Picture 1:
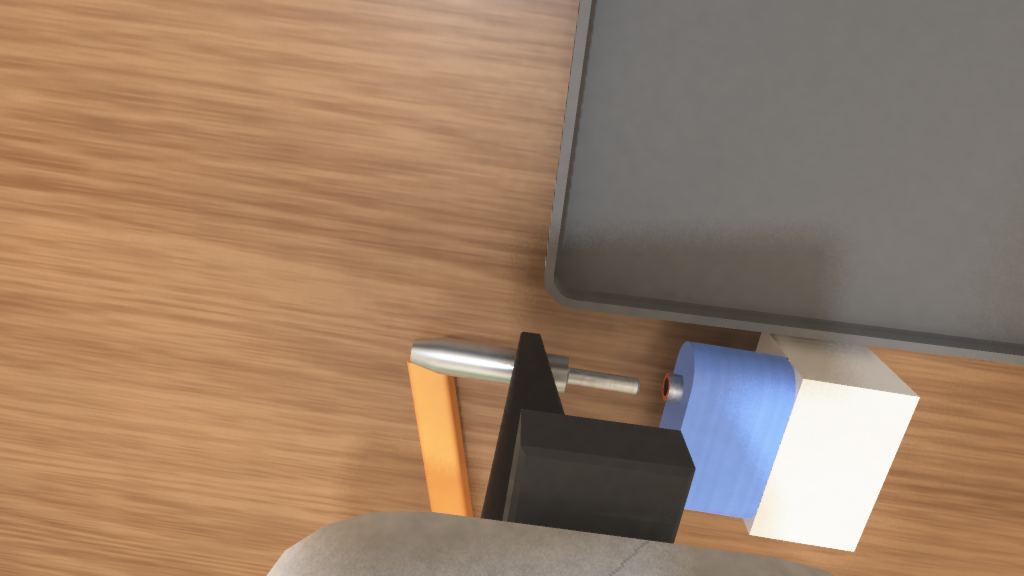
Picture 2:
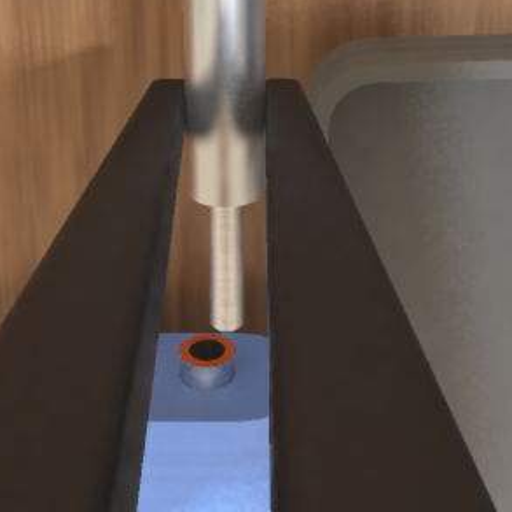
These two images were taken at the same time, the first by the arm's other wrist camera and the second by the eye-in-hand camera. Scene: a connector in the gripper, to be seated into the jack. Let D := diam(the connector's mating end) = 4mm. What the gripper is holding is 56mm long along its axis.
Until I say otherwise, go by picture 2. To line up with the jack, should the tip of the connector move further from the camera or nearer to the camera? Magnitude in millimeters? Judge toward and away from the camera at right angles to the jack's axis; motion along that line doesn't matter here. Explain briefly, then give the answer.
Picture 2: leading end at (227, 325), jack at (207, 350)
Picture 1: leading end at (638, 386), jack at (666, 386)
Let g be the gap along the axis, d the offset away from picture 2's camera, and s the offset to the right in picture 2
s ≈ 2.5 mm
In picture 2 it looks 2.7 mm out along the axis: 0.83 g + 0.56 d - 0.01 s = 2.7
In picture 1 it looks 6.4 mm out along the axis: 0.97 g + 0.22 d - 0.1 s = 6.4
Solving: g = 8.7 mm, d = -8.0 mm
Final answer: 8.0 mm further
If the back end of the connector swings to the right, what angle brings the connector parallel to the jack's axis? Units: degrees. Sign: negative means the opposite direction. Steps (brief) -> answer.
Leading end at (227, 325)
30 mm back along its center line: (225, 91)
If it were straight, that would be at (225, 91)
The difference has a component of 0.0 px to the right
At about 8.94 px/mm, that's 0.0 / 8.94 = 0.0 mm
Its back end leans asin(0.0 / 30) = 0° that way
Final answer: 0
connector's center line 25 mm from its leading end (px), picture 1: (537, 370)
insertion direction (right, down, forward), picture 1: [0.99, 0.15, -0.02]
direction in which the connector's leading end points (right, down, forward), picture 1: [0.99, 0.15, -0.02]
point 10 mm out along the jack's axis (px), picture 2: (206, 281)
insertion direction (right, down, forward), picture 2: [0.00, 0.96, 0.29]
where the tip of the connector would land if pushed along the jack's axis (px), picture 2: (227, 387)
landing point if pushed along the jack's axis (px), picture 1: (673, 392)
